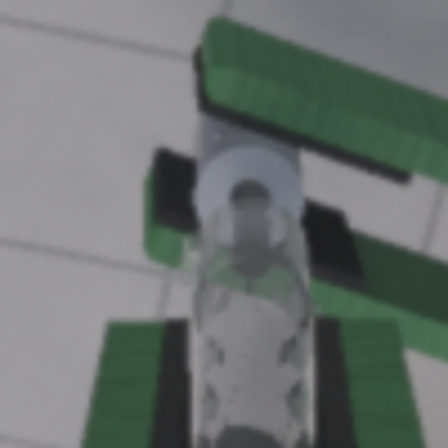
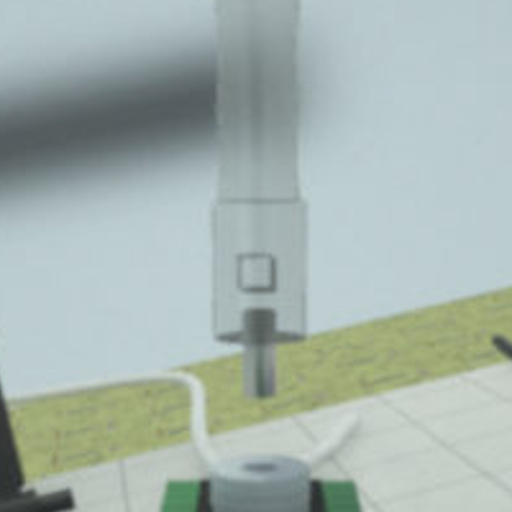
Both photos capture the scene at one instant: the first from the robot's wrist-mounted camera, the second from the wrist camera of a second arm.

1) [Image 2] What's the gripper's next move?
It's lined up and straight, so slide it straight in.
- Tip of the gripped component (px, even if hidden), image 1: (250,226)
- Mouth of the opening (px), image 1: (249,199)
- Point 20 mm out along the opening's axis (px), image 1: (250,269)
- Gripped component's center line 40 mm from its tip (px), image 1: (252,400)
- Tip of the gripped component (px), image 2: (260,394)
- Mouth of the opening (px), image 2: (260,466)
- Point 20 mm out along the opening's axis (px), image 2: (259,288)
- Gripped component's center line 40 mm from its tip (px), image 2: (257,17)
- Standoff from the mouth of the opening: 8 mm
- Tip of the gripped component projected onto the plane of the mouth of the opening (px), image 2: (260,467)
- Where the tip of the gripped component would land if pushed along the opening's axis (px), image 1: (250,199)
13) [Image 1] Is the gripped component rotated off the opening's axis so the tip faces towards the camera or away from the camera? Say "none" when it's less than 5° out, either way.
none
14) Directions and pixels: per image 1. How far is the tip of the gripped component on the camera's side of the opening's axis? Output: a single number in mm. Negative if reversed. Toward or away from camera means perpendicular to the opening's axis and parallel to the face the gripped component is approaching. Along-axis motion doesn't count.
0
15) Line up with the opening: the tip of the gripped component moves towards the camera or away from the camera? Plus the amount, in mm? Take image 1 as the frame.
0 mm
